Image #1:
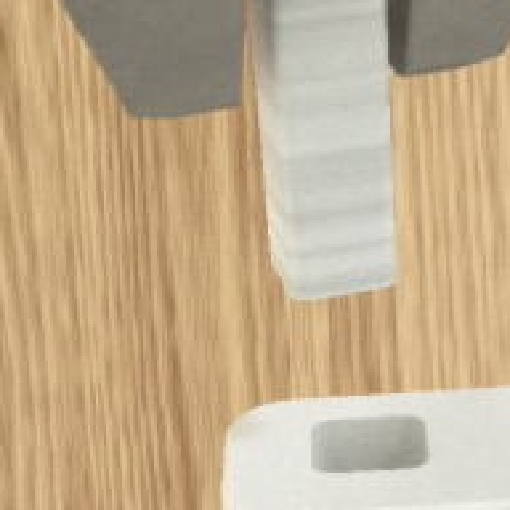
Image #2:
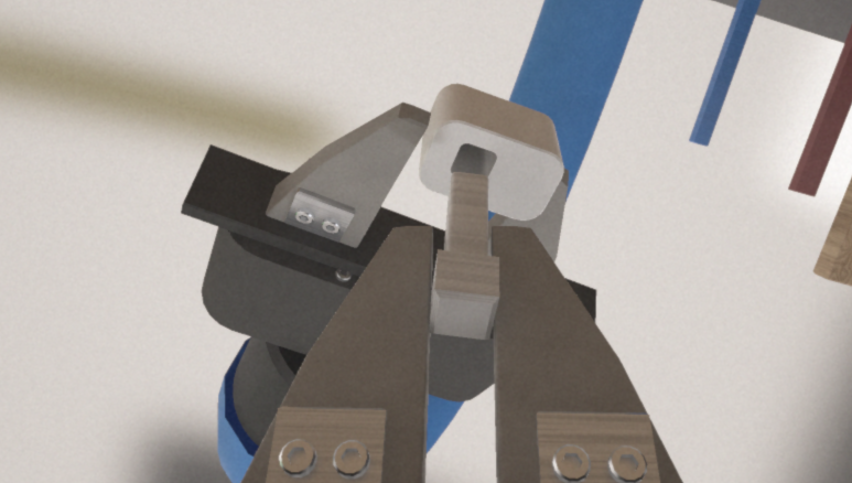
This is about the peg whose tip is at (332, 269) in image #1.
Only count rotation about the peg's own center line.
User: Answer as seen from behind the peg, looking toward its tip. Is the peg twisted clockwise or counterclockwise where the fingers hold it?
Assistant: clockwise
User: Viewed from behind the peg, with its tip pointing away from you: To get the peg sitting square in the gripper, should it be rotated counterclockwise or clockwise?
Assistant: counterclockwise
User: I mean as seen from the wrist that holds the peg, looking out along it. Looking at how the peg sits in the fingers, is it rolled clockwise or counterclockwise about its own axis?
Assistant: clockwise
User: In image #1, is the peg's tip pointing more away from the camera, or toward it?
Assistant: away
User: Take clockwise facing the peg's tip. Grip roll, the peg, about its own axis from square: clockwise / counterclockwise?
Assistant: counterclockwise
